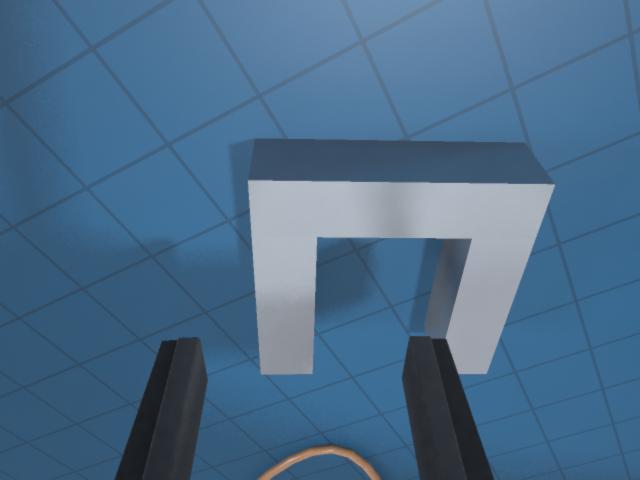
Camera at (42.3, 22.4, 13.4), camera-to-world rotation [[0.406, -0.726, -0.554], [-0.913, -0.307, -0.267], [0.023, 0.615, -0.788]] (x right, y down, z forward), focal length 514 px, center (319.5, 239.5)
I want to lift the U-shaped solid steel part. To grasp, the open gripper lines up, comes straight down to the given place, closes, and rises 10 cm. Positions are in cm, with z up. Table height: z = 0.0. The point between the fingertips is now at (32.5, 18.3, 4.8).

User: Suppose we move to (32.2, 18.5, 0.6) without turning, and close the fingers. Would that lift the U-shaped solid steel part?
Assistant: Yes

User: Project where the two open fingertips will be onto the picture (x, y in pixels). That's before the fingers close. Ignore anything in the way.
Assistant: (213, 260) and (373, 259)

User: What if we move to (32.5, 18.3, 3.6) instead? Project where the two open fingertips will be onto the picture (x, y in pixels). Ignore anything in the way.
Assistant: (211, 324) and (398, 323)

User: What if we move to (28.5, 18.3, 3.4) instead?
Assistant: (176, 397) and (337, 395)
